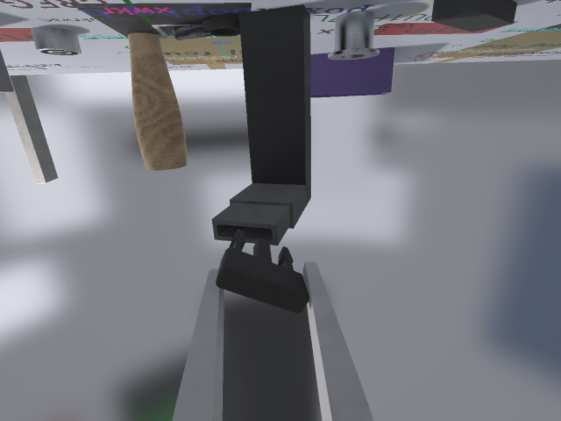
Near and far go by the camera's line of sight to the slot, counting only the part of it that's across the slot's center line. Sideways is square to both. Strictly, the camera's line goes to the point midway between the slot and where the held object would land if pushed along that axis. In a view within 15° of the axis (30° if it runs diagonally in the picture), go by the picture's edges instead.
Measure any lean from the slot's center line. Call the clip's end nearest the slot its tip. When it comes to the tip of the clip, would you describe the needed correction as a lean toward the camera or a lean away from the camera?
Toward

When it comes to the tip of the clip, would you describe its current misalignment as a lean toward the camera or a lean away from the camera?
Away

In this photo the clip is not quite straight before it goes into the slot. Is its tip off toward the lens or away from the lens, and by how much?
Away from the lens, 16°

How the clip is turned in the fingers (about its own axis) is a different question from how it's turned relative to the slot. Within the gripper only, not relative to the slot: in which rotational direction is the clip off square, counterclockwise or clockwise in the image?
Clockwise

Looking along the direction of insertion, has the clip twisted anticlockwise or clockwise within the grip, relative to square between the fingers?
clockwise

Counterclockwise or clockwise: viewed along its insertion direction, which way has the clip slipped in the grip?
It has slipped clockwise in the grip.

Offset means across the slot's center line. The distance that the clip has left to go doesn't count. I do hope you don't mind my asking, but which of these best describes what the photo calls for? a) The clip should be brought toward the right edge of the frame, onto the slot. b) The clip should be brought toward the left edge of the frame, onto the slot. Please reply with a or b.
b

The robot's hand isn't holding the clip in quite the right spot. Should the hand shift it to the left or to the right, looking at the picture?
It should shift it to the left.

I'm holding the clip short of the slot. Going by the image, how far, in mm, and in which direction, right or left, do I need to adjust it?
10.5 mm, left

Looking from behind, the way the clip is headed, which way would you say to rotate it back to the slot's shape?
Counterclockwise.

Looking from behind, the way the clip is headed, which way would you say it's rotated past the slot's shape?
Clockwise.

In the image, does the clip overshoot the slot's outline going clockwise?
Yes.

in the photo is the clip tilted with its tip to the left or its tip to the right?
left

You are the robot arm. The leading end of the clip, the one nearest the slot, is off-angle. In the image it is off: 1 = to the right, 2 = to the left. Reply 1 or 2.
2

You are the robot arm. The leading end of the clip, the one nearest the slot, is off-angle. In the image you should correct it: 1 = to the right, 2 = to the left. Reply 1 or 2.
1
